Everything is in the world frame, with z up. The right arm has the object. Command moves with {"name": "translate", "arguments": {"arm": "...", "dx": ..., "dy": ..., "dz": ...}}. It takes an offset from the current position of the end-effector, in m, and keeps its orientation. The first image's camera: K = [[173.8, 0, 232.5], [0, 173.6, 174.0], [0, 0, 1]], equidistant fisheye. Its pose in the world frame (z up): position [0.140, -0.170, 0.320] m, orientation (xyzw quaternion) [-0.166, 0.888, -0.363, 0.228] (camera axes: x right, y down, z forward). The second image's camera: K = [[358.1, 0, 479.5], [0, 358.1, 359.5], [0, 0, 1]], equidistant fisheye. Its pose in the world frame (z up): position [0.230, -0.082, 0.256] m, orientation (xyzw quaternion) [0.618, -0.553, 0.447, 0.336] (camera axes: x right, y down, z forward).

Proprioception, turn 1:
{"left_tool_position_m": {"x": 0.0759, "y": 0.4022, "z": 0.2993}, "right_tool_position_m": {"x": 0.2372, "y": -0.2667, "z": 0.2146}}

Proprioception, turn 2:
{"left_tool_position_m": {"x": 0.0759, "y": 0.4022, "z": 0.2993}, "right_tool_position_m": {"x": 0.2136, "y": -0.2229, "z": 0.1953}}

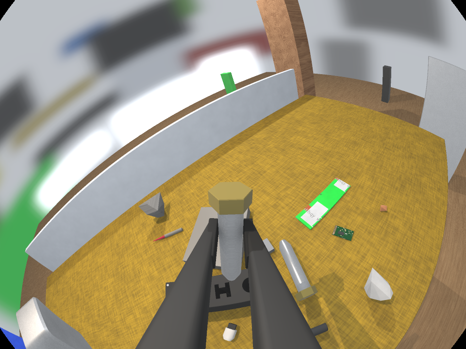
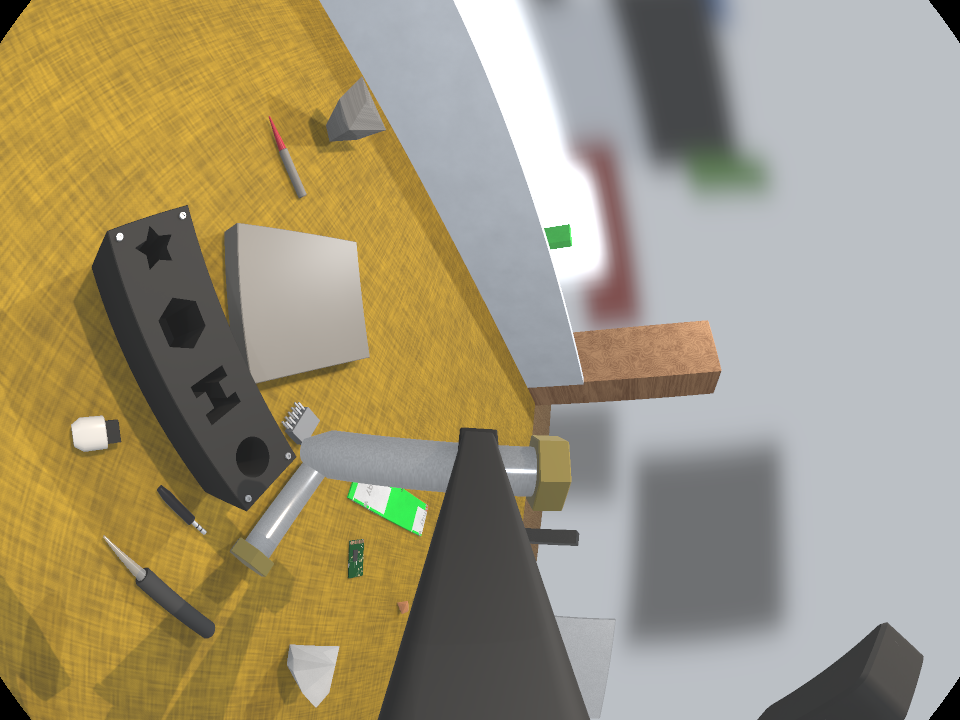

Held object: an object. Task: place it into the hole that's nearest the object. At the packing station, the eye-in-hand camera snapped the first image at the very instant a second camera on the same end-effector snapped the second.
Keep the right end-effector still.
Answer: {"name": "translate", "arguments": {"arm": "right", "dx": 0.0000, "dy": 0.0000, "dz": 0.0000}}
